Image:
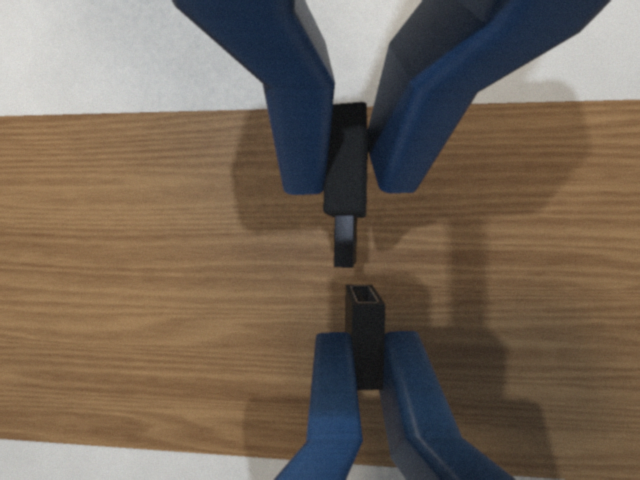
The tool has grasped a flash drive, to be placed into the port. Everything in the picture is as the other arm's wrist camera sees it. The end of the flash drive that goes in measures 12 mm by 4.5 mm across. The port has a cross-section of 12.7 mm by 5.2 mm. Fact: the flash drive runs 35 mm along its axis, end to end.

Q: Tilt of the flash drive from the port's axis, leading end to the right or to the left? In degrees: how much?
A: 1° left
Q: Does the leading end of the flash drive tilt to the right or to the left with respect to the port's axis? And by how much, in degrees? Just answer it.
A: 1° left
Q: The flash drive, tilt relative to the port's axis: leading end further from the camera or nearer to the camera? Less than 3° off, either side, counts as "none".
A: Nearer
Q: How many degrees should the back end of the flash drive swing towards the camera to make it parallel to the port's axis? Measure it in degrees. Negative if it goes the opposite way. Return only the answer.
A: 7
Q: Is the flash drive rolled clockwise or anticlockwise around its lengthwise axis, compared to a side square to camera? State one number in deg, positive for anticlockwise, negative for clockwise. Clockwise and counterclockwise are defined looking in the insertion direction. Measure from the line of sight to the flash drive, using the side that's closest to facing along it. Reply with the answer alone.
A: -5
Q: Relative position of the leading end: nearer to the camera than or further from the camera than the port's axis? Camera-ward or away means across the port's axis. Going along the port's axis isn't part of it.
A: Nearer
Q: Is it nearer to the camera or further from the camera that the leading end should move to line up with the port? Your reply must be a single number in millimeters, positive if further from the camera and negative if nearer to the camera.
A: 8.5
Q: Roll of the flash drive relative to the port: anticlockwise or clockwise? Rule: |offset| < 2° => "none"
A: Clockwise
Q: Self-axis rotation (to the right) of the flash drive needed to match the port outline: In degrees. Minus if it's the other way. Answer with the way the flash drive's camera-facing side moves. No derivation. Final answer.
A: 12
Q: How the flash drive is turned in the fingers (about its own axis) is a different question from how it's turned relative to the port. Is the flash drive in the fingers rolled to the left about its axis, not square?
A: Yes
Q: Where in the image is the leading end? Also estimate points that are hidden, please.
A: [345, 264]
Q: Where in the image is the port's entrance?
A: [363, 293]
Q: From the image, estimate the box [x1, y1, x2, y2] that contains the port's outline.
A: [351, 286, 377, 302]
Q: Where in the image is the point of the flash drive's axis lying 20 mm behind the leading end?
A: [347, 183]
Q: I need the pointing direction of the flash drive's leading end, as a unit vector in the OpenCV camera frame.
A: [-0.02, 1.00, 0.03]
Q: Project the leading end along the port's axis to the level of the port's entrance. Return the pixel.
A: [345, 304]
